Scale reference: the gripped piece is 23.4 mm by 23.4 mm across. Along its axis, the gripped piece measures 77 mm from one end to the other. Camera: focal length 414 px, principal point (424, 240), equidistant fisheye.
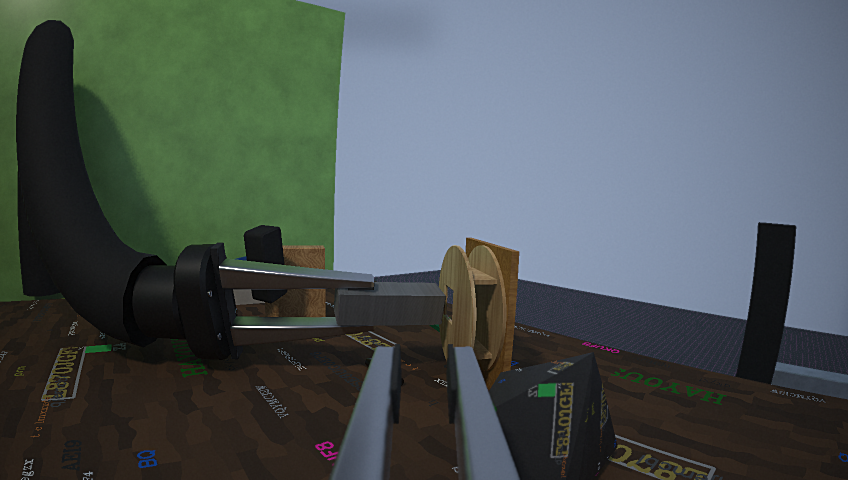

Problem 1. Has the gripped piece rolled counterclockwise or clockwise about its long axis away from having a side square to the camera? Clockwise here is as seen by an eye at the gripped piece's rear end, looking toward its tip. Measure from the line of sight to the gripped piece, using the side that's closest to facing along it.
Clockwise
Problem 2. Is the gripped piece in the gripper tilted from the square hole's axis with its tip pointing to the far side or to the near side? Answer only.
Far side
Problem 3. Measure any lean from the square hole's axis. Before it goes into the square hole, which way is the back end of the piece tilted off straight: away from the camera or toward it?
The back end is tilted 8° toward the camera.
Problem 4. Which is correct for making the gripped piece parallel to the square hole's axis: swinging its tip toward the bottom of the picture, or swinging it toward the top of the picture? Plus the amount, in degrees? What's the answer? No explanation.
Up, 1°
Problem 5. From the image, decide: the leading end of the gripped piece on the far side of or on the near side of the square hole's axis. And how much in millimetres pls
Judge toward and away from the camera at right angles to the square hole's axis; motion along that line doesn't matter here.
Can't tell exactly from this view: probably between 3.0 mm to the near side and 10.0 mm to the far side. A closer look or another angle would help.
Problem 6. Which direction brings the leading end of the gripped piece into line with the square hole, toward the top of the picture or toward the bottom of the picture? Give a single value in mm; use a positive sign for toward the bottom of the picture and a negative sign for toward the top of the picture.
0.3
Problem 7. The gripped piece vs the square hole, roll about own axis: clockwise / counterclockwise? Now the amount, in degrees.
Clockwise, 12°
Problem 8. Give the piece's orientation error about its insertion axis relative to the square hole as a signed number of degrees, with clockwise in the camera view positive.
12°
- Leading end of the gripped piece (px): (439, 303)
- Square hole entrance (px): (448, 303)
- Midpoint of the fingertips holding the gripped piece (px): (374, 302)
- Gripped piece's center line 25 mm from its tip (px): (407, 303)
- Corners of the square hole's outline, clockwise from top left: (444, 285), (452, 291), (451, 323), (443, 314)
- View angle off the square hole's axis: 75°
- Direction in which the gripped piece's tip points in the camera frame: [0.95, 0.05, 0.32]
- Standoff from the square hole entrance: 6.6 mm
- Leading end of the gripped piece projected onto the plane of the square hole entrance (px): (447, 303)
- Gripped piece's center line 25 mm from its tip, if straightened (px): (406, 304)
